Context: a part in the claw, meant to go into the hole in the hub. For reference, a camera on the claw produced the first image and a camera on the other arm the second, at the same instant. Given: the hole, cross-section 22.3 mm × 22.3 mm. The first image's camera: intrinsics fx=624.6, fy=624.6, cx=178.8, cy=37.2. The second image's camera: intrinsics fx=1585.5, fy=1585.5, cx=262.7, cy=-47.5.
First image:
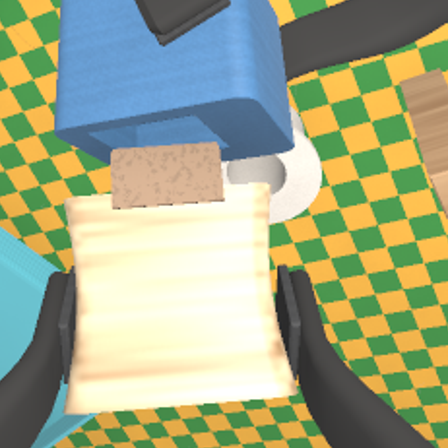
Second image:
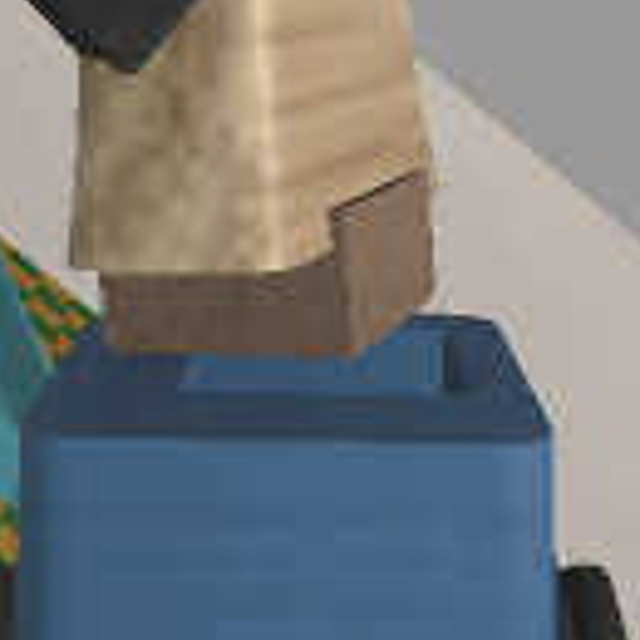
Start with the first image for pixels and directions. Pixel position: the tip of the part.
(165, 157)

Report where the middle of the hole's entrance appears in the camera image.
(162, 140)

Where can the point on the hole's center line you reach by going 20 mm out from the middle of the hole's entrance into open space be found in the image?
(165, 236)

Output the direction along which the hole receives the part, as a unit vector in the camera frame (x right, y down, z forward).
[-0.04, -0.89, 0.46]

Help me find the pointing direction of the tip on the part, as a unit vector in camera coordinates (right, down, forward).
[-0.07, -0.91, 0.40]

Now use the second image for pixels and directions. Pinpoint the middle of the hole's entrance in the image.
(324, 357)

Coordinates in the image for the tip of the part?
(277, 325)

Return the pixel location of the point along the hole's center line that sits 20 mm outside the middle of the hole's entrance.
(325, 124)

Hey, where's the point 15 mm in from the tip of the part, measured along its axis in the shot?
(265, 152)

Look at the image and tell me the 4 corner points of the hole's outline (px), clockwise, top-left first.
(203, 327), (443, 330), (466, 392), (184, 389)

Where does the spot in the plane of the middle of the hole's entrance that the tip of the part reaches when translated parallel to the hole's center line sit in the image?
(276, 354)

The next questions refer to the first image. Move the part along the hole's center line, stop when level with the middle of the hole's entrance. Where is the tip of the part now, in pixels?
(165, 146)

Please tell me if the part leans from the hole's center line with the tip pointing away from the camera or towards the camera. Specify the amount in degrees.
4° towards

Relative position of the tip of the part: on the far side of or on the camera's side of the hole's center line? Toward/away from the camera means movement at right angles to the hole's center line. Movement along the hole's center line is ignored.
Far side

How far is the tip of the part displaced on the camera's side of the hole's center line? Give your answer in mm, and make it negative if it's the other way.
-4.2

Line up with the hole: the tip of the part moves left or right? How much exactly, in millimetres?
0.6 mm left

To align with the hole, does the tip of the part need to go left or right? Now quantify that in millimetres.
0.6 mm left

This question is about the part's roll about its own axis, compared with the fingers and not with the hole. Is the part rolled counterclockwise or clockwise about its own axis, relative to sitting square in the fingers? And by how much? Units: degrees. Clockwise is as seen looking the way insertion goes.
0°

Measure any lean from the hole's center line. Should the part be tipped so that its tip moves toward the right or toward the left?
Its tip should move toward the right.

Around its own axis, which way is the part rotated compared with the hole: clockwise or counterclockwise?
Clockwise

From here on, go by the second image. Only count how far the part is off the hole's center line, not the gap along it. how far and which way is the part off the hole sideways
4.1 mm left
